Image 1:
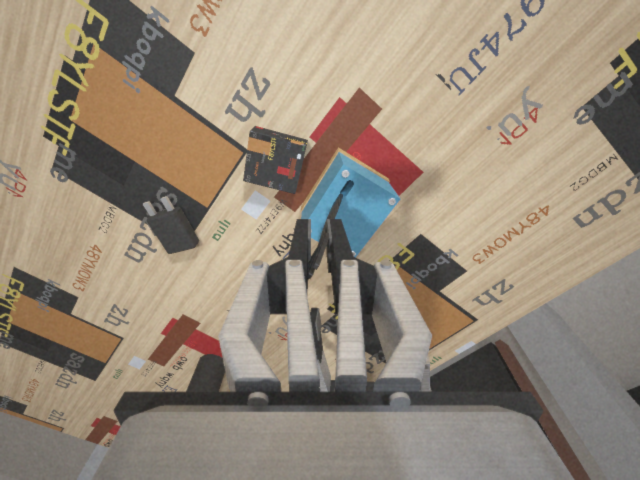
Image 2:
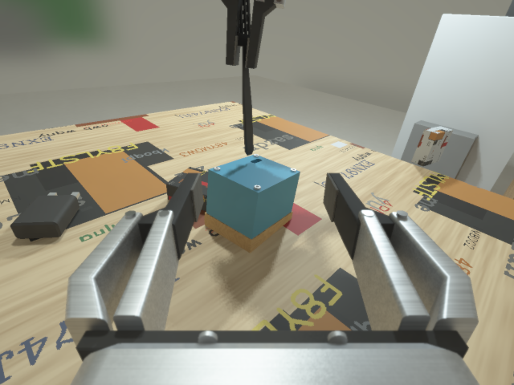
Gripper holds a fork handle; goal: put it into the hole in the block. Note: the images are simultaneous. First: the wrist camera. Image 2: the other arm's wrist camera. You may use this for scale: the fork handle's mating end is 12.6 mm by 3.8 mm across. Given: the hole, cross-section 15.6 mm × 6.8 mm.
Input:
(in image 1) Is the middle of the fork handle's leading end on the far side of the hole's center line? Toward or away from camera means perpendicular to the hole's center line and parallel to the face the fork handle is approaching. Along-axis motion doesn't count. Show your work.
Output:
Image 1: leading end at [338, 199], hole at [346, 188]
Image 2: leading end at [249, 154], hole at [256, 160]
Let g be the gap along the axis, d the offset away from image 1's camera, and s the offset to the right in image 1
s ≈ -9.0 mm
In image 1 it looks 6.1 mm out along the axis: 0.33 g + 0.94 d + 0.05 s = 6.1
In image 2 it looks 5.3 mm out along the axis: 0.93 g - 0.35 d + 0.08 s = 5.3
Solving: g = 8.0 mm, d = 4.1 mm
Answer: Yes
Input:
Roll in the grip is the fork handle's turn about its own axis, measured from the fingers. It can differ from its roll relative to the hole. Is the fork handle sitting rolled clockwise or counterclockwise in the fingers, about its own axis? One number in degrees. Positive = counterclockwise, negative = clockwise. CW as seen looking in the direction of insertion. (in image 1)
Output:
-30
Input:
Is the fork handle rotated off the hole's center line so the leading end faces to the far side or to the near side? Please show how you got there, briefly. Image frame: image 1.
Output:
Leading end at [338, 199]
50 mm back along its center line: [331, 217]
If it were straight, that would be at [343, 225]
The difference has a component of 9.7 px to the near side
At about 1.35 px/mm, that's 9.7 / 1.35 = 7.2 mm
Its back end leans asin(7.2 / 50) = 8° that way, so its leading end points to the far side
Answer: Far side
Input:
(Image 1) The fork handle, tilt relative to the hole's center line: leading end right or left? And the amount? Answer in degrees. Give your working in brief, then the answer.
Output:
Leading end at [338, 199]
50 mm back along its center line: [331, 217]
If it were straight, that would be at [343, 225]
The difference has a component of 10.5 px left
At about 1.49 px/mm, that's 10.5 / 1.49 = 7.0 mm
Its back end leans asin(7.0 / 50) = 8° that way, so its leading end points right
Answer: Right, 8°
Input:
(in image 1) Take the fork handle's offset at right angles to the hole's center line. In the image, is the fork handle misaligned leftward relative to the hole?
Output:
Yes
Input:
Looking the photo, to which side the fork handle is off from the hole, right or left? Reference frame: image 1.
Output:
Left
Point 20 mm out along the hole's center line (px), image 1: [349, 196]
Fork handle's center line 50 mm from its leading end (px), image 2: [247, 103]
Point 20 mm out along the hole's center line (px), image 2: [258, 142]
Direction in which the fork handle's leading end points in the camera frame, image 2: [0.04, 0.93, 0.36]
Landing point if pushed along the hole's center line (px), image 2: [248, 161]
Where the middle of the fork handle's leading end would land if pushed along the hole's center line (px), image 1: [337, 195]
